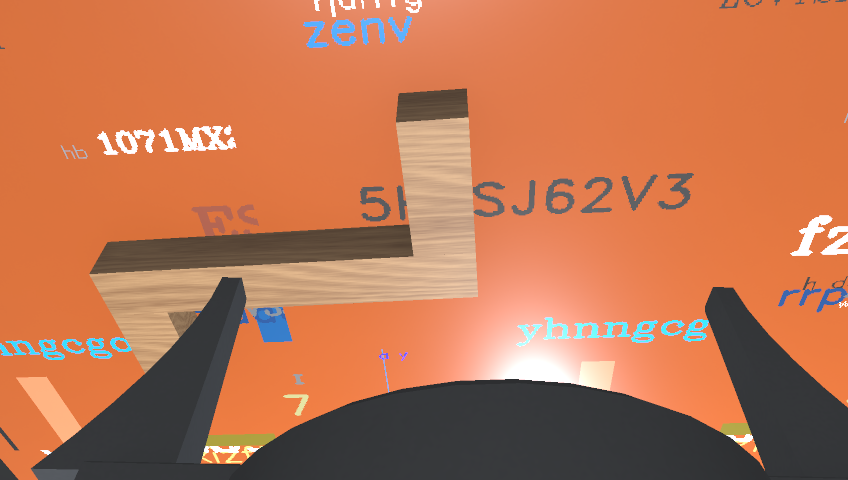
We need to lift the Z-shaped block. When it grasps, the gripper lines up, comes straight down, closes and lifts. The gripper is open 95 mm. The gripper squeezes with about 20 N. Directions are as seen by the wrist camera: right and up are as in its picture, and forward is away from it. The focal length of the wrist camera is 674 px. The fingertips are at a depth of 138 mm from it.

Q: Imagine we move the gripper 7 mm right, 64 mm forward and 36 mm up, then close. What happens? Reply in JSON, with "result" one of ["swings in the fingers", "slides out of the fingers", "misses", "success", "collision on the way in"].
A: {"result": "success"}

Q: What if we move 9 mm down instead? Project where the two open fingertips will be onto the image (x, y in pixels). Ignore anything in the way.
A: [244, 331] and [708, 340]

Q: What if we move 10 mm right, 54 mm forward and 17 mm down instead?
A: [329, 334] and [662, 341]

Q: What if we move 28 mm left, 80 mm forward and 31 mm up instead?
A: [223, 174] and [518, 180]

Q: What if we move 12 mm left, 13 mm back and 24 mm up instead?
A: [160, 162] and [670, 172]
